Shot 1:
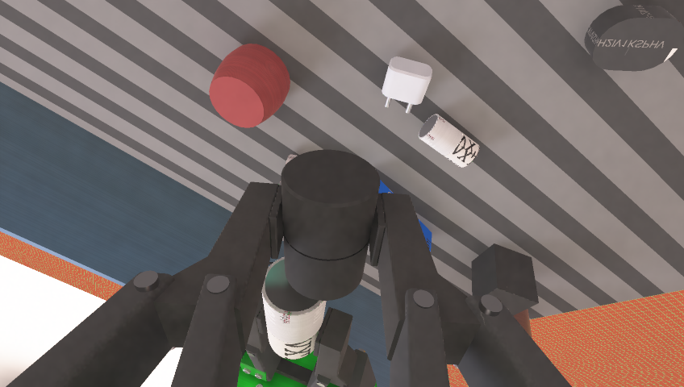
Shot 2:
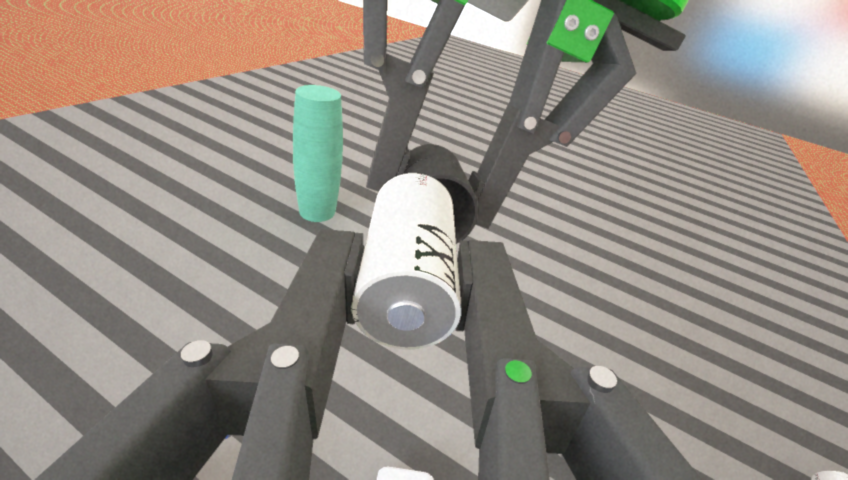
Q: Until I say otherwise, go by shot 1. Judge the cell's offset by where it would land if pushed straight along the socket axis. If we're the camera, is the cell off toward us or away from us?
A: toward us
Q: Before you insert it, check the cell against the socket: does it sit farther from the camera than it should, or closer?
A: Closer
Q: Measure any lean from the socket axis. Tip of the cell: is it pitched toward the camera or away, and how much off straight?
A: Toward, 8°
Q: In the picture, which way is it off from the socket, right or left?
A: left
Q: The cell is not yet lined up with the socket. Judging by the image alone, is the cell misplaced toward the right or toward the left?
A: Toward the left
